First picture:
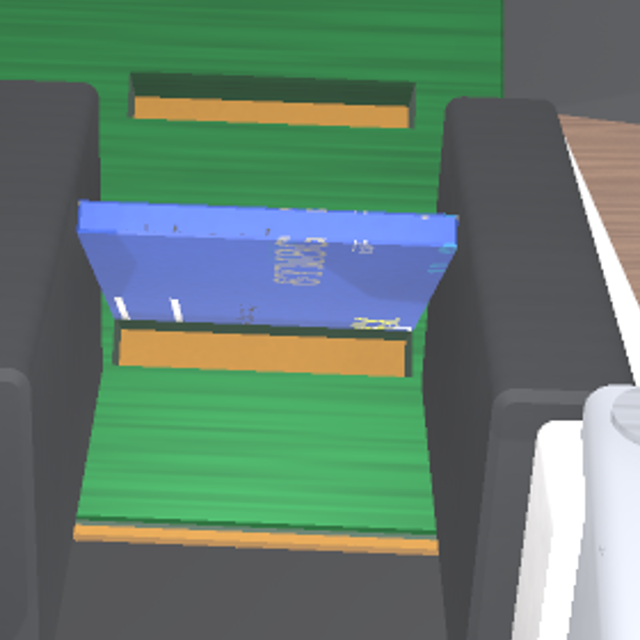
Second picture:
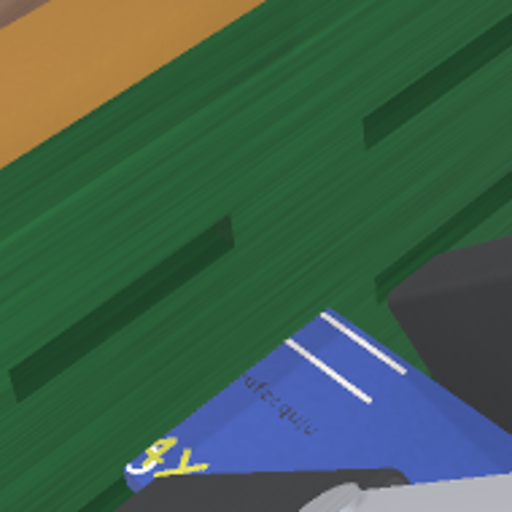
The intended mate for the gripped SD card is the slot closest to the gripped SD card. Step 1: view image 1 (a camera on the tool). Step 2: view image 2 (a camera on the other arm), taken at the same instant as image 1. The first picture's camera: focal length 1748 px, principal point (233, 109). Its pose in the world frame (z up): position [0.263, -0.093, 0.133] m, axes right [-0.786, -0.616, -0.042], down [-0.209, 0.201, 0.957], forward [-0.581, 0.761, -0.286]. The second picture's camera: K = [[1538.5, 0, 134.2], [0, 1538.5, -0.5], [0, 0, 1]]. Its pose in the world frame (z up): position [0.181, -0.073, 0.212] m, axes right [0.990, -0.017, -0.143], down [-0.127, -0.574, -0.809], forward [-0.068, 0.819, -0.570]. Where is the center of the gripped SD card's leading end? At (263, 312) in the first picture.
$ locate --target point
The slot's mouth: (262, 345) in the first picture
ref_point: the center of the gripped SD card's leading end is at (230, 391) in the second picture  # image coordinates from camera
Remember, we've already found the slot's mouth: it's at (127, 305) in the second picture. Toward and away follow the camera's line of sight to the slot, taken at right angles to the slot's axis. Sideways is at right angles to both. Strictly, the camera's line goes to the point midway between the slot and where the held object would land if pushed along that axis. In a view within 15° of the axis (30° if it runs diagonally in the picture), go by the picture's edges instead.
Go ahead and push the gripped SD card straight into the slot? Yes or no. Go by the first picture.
Yes. It's lined up and straight, so push it straight in.
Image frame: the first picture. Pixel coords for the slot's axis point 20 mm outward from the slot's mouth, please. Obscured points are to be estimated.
(264, 304)
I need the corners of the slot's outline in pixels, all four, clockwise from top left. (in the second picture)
(8, 370), (230, 213), (235, 246), (17, 404)
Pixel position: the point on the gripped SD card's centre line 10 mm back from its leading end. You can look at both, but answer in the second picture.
(313, 457)
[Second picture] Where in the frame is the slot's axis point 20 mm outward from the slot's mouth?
(278, 426)
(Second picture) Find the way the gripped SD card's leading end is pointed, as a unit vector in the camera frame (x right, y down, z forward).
[-0.63, -0.37, 0.68]
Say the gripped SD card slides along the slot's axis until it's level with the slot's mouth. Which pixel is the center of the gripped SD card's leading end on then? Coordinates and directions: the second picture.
(128, 309)
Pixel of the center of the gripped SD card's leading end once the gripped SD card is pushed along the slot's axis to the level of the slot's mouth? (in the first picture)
(262, 340)
